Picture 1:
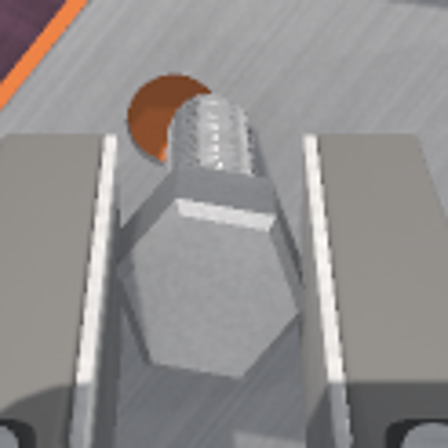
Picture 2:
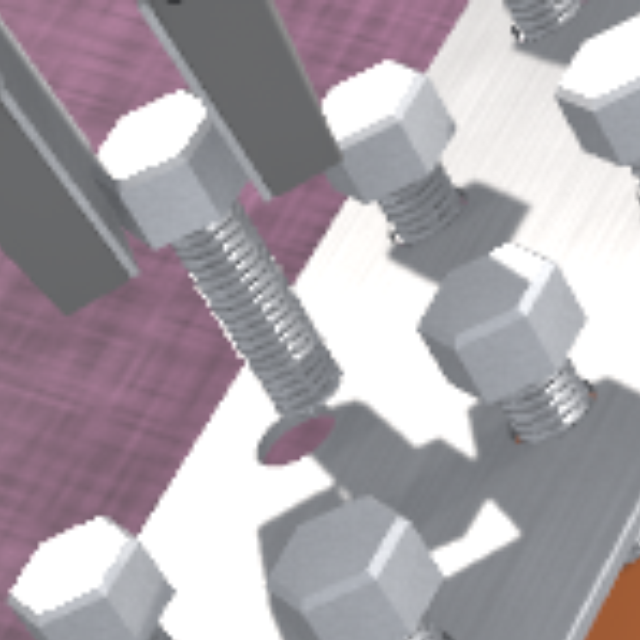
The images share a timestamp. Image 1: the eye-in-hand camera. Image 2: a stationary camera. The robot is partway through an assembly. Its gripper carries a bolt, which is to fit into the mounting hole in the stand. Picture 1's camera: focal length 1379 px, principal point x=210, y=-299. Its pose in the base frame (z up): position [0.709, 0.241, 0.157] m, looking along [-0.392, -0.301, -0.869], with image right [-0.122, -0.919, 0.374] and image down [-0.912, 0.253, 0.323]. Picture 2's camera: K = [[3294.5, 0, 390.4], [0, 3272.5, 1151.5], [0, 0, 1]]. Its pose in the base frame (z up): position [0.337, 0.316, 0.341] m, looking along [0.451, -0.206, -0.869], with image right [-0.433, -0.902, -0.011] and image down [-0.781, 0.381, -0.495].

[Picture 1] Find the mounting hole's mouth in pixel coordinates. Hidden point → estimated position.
x=174, y=121
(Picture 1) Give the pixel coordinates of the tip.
x=210, y=133
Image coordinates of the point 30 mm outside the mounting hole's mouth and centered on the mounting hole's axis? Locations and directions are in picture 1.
x=161, y=220
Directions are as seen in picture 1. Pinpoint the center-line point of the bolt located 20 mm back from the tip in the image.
x=210, y=203
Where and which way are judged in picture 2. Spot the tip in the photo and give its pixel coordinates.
x=308, y=391
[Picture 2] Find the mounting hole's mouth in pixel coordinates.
x=295, y=435
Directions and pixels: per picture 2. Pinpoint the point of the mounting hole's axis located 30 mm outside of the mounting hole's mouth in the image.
x=174, y=249
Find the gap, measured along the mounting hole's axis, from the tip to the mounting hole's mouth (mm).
4
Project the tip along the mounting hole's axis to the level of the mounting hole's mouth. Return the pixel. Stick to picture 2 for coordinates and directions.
x=325, y=417
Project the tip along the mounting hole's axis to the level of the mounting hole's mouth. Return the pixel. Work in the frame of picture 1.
x=210, y=120
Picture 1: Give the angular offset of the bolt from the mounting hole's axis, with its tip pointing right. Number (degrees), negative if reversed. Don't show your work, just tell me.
-1
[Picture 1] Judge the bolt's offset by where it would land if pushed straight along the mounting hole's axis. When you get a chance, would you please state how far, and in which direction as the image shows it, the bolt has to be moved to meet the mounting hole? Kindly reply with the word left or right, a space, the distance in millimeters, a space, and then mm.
left 4 mm
